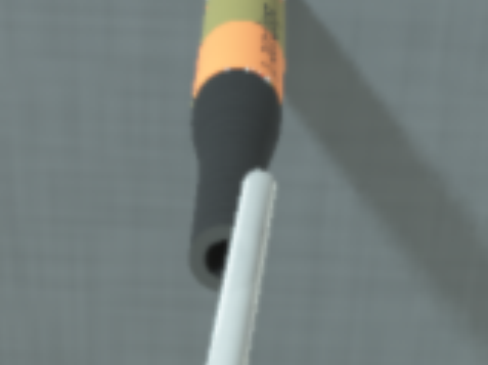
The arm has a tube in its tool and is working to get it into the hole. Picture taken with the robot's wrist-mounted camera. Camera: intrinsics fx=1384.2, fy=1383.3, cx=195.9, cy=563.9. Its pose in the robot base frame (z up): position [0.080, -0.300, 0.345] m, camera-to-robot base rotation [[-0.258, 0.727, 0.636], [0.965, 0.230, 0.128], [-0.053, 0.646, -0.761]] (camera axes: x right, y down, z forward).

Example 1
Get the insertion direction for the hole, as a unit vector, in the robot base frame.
[0.00, 0.00, -1.00]
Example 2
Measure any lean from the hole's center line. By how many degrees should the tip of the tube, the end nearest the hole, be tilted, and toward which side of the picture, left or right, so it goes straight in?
4° to the left
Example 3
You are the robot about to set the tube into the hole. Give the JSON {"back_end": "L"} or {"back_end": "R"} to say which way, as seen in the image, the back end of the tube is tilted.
{"back_end": "L"}
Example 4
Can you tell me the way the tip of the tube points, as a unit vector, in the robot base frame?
[-0.03, 0.06, -1.00]
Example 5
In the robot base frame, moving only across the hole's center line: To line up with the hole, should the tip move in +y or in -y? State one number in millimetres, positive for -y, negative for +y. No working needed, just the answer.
1.2
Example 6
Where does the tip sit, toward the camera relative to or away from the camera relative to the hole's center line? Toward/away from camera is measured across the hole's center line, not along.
toward
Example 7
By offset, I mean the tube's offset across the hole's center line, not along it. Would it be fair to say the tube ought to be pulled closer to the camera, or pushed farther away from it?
pushed
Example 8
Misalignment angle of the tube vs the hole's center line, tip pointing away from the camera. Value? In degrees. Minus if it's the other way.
-1
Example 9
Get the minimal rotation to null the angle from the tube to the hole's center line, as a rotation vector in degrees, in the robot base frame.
[-3, -2, 0]
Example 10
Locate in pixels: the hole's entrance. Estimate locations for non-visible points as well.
(225,259)
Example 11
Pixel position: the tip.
(260,185)
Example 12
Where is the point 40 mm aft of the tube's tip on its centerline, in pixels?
(235,321)
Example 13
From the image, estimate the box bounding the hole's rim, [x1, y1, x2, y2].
[203, 239, 247, 279]
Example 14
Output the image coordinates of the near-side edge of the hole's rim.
(226,239)
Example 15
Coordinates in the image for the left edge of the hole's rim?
(203,258)
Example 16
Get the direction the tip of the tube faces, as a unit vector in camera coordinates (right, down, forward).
[0.12, -0.65, 0.75]
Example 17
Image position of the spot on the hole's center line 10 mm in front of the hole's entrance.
(223,290)
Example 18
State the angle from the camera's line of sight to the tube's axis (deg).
26°
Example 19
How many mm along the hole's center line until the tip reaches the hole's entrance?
3.8 mm
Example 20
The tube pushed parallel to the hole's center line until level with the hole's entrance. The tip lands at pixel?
(260,175)
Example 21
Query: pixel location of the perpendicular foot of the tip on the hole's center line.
(224,270)
